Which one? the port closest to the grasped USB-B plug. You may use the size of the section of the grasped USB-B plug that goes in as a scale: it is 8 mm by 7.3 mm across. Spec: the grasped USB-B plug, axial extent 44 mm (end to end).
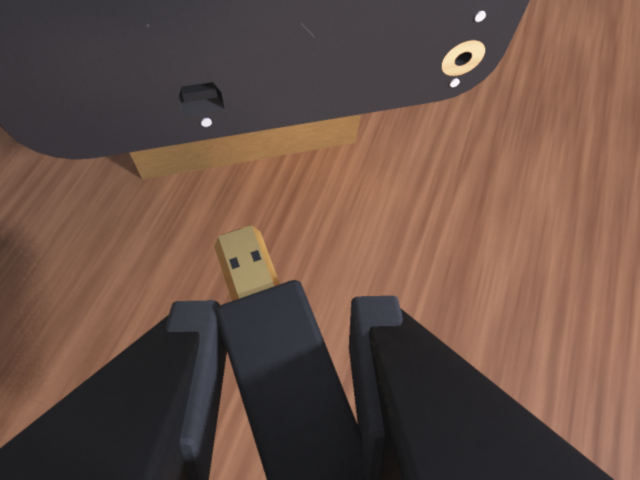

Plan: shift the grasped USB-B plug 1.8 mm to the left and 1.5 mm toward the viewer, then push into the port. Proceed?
No. Swing the grasped USB-B plug's rear end 7 deg to the left, pivoting on its tip. Then make that move, and push it straight in.
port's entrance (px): (200, 98)
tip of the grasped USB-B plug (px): (237, 239)
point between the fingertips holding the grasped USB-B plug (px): (287, 325)
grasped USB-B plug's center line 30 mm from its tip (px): (299, 414)
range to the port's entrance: 10.2 cm
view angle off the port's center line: 46 deg

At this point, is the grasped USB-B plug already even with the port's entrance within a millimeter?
no
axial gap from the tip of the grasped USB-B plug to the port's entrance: 30.7 mm
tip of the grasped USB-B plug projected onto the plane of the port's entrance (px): (210, 103)
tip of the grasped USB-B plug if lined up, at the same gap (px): (226, 237)
